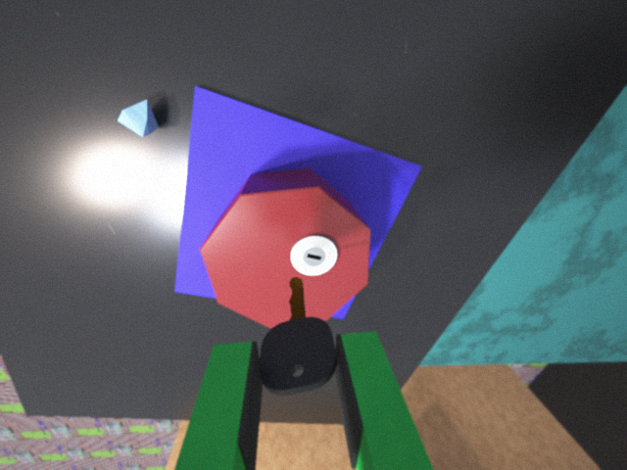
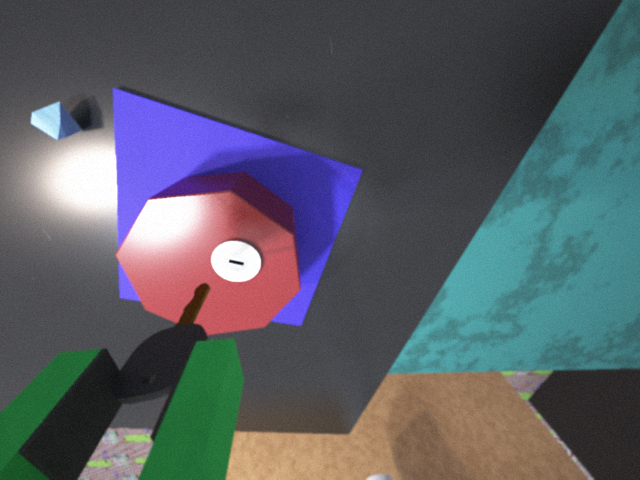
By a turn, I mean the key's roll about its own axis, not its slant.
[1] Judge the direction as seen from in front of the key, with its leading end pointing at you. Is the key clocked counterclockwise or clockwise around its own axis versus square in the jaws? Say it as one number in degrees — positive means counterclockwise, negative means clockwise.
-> -10
